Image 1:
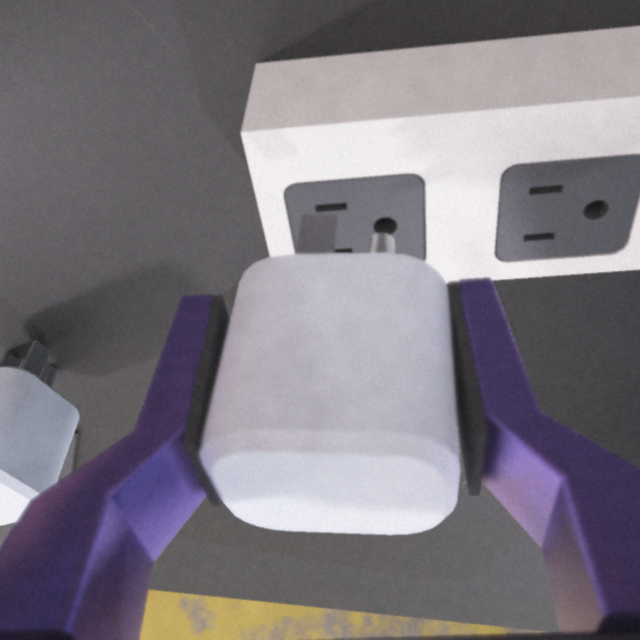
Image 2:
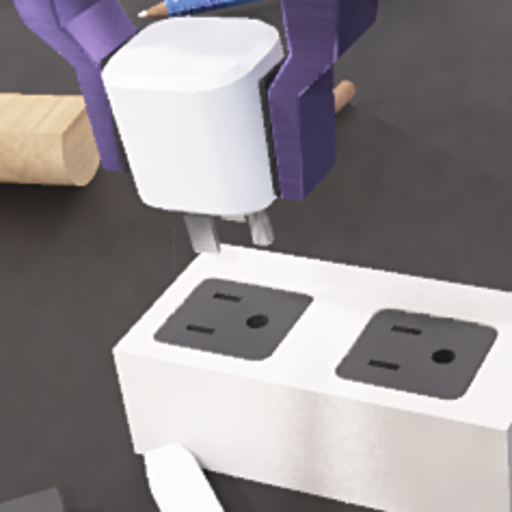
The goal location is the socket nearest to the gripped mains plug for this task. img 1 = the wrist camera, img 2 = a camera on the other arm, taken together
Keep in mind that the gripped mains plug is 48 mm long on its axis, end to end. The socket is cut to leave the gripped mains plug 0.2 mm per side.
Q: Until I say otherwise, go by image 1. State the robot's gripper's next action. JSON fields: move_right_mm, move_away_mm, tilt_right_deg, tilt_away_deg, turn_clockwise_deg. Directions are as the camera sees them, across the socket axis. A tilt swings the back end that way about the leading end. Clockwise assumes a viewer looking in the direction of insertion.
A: {"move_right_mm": 1.6, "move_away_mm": 9.6, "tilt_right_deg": 4, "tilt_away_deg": -4, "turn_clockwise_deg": -1}
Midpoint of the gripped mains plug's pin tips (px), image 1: (350, 240)
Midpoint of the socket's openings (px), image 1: (358, 228)
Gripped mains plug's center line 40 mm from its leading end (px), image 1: (335, 438)
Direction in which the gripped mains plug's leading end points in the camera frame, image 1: [0.07, -0.71, 0.70]
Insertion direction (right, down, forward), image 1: [0.00, -0.66, 0.75]
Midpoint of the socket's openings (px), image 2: (234, 317)
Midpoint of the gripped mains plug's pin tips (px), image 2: (241, 238)
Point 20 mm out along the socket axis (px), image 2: (221, 241)
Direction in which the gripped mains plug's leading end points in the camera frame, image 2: [0.17, 0.83, 0.53]
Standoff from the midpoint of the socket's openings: 14.8 mm
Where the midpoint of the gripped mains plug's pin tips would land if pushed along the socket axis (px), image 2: (250, 292)
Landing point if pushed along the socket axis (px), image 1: (349, 193)
